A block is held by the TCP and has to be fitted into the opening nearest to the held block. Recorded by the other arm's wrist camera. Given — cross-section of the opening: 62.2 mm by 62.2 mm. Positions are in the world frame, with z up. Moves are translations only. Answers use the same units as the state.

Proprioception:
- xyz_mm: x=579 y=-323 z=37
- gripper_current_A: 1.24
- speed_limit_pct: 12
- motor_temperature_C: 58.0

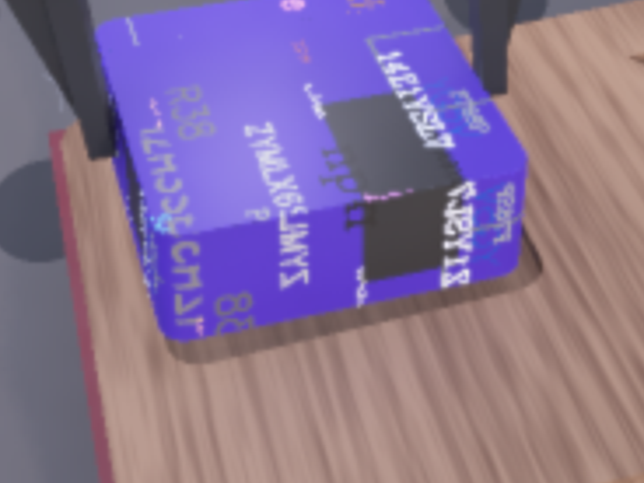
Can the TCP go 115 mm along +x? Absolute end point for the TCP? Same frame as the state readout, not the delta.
x=694 y=-323 z=37
